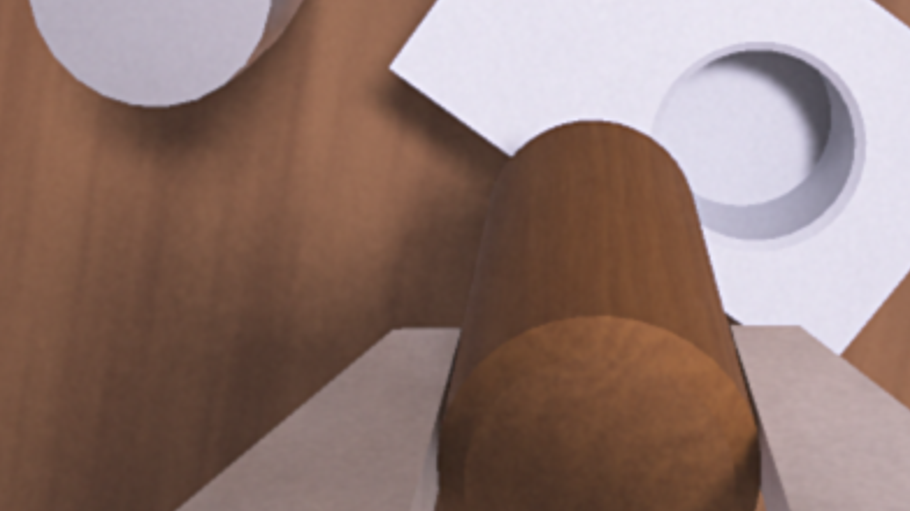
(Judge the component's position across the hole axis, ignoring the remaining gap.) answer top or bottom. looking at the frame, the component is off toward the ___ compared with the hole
bottom
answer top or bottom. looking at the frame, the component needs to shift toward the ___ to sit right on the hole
top
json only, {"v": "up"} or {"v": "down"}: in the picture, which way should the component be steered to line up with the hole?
{"v": "up"}
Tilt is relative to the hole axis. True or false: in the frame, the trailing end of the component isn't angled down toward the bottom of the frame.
False
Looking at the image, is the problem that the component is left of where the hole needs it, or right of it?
It's left of it.
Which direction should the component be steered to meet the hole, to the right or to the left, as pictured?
It should be steered to the right.
